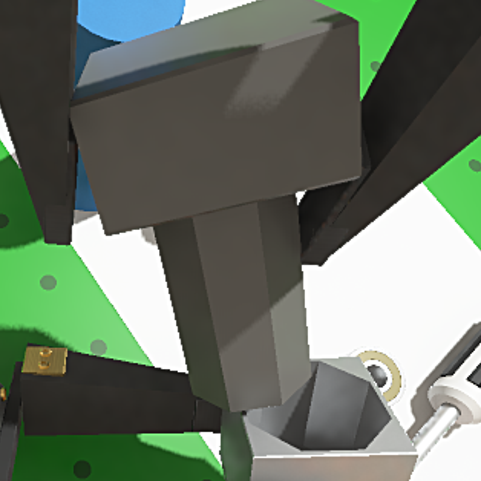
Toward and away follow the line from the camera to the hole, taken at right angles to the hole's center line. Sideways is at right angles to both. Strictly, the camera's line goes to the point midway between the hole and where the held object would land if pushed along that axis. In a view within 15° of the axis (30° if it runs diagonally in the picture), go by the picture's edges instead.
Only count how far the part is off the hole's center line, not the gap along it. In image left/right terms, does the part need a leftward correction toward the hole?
No
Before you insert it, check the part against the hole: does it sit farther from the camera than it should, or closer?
Farther
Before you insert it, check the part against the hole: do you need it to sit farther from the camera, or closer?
Closer
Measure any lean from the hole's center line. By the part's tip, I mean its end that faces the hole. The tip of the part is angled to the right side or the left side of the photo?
It is angled to the right side.
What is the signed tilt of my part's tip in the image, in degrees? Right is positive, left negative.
11°
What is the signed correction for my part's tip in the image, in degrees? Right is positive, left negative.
-11°
